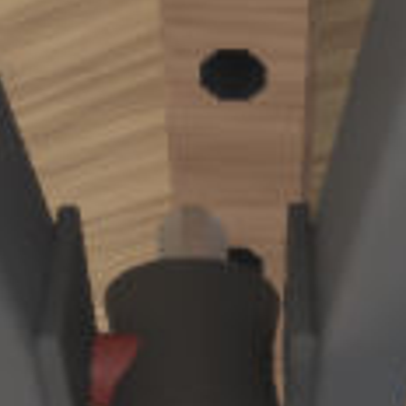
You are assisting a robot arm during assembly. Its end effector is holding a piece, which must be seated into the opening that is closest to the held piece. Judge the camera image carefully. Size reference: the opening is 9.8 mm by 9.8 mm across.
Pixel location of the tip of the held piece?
x=190, y=219

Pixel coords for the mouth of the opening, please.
x=233, y=75

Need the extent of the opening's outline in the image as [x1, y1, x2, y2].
[202, 50, 264, 99]

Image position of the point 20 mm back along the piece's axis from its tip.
x=192, y=313

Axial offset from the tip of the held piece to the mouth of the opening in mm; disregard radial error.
33 mm

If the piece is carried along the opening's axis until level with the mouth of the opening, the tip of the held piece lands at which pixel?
x=210, y=81

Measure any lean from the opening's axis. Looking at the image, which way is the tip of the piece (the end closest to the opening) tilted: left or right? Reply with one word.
left

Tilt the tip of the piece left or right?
Right

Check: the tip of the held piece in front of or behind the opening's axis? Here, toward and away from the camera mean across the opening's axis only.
behind

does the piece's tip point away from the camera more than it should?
yes

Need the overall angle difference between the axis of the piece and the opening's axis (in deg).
9.0°
